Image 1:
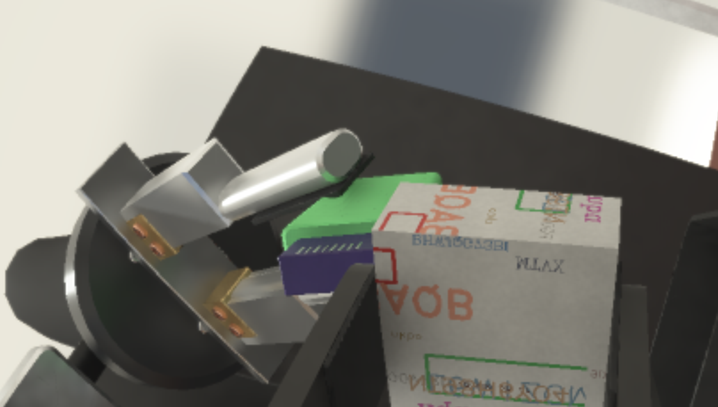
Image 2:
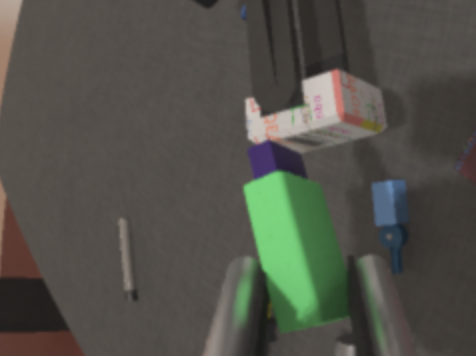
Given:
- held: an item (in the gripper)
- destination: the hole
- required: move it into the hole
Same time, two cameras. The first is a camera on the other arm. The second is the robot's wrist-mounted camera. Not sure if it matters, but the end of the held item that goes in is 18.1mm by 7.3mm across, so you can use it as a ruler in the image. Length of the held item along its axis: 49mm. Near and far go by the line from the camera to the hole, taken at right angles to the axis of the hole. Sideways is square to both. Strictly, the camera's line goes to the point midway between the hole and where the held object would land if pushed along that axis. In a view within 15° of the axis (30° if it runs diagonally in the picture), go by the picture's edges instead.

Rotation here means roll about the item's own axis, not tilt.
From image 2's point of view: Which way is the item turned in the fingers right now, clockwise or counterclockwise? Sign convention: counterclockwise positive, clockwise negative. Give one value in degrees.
29

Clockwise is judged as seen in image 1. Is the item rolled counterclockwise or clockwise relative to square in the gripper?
Clockwise

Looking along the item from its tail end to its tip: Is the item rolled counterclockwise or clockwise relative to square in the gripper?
Counterclockwise

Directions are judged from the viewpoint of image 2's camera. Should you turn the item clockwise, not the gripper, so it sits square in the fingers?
Yes
